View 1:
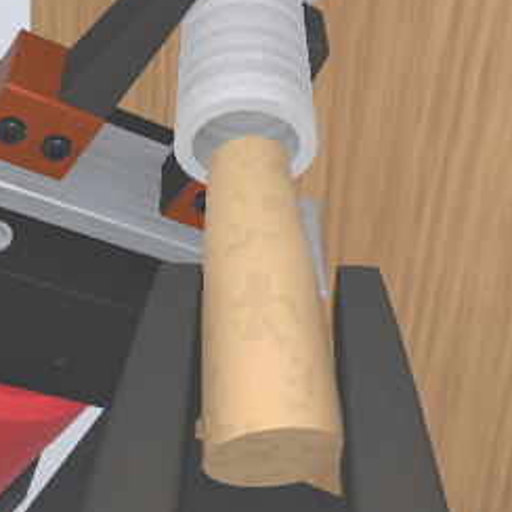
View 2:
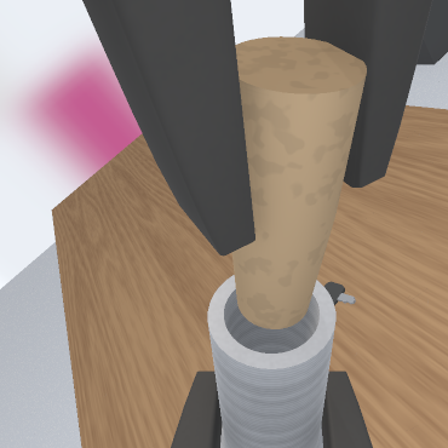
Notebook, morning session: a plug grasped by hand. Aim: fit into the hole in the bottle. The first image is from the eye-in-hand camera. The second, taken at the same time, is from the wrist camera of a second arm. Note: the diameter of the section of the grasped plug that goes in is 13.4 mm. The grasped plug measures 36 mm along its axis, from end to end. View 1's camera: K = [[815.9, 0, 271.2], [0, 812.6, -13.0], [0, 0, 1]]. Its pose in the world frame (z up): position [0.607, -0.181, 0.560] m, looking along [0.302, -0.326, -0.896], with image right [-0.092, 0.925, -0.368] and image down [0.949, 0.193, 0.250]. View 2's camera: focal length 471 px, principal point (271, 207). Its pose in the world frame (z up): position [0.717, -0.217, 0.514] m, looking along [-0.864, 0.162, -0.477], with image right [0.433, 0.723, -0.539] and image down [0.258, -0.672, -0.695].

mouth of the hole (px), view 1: (245, 147)
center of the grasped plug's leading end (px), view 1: (248, 162)
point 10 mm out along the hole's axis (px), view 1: (247, 210)
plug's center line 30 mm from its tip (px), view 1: (269, 398)
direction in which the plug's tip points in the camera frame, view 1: [-0.10, -0.64, 0.76]
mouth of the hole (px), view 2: (271, 311)
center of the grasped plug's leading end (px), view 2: (273, 299)
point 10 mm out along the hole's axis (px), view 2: (271, 265)
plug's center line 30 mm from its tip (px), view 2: (290, 114)
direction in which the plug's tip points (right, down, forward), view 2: [-0.06, 0.78, 0.63]
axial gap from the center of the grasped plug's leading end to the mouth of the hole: 2.6 mm
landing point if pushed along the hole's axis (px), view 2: (273, 310)
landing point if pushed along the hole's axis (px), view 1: (247, 147)
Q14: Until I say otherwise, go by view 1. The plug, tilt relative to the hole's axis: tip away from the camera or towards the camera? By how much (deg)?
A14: towards, 1 degree
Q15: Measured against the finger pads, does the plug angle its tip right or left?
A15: left
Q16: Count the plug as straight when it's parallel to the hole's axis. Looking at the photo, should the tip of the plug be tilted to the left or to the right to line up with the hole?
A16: To the right.
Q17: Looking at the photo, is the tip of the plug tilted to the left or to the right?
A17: To the left.
